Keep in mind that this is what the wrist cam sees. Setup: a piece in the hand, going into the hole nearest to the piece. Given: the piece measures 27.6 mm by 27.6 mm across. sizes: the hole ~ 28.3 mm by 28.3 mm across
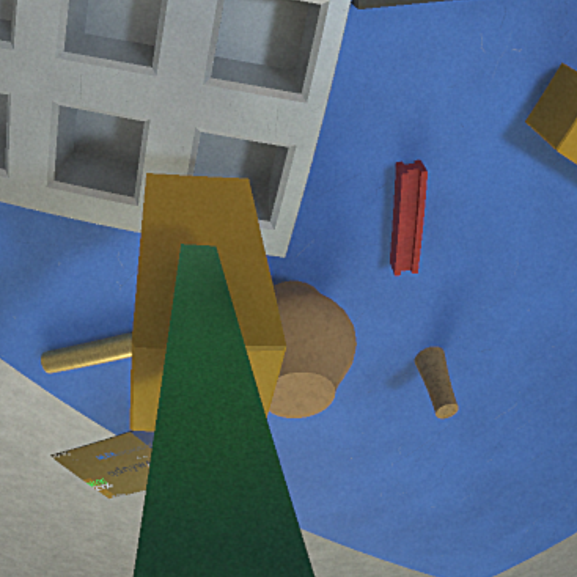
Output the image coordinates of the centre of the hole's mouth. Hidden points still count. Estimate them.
(236, 181)
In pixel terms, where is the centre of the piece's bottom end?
(193, 217)
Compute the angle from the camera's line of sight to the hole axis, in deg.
28
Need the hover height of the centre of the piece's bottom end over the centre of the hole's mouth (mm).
27
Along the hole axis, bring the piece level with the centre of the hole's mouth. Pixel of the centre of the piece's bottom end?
(200, 174)
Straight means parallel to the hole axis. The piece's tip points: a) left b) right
a
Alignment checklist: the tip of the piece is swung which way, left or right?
left
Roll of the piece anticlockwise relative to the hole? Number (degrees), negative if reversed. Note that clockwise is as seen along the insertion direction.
4
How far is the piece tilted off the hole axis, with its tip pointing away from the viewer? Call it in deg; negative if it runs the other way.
-1
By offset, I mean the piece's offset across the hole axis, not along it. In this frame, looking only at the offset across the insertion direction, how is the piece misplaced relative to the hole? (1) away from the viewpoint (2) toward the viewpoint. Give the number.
2
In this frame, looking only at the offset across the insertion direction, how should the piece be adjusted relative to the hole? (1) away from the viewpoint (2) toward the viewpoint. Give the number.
1
